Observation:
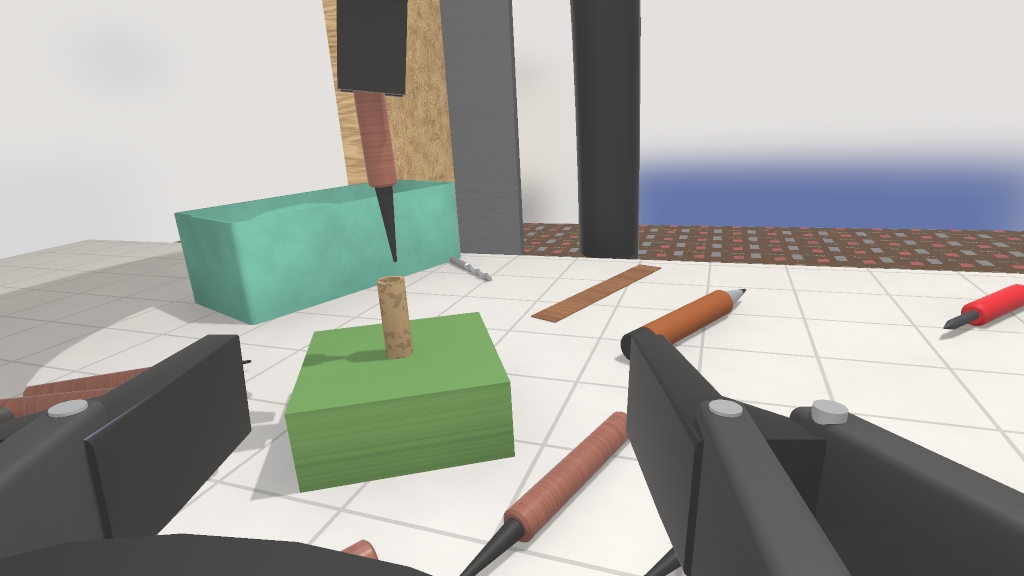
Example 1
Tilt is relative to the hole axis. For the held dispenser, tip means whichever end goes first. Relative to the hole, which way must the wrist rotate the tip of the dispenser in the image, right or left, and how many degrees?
Left, 2 degrees
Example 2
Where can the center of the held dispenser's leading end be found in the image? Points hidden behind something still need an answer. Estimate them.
x=395, y=261
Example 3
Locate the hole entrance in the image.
x=390, y=279
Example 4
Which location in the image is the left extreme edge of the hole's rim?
x=380, y=280
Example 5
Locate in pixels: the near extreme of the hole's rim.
x=390, y=282
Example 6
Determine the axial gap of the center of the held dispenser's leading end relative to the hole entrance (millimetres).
7 mm
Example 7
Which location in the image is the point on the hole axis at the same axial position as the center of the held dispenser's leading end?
x=388, y=262
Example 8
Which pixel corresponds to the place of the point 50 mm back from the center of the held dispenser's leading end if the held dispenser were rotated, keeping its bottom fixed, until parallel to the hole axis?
x=380, y=135
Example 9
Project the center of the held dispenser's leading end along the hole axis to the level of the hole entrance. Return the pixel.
x=397, y=278
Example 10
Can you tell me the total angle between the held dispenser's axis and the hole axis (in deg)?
2 degrees
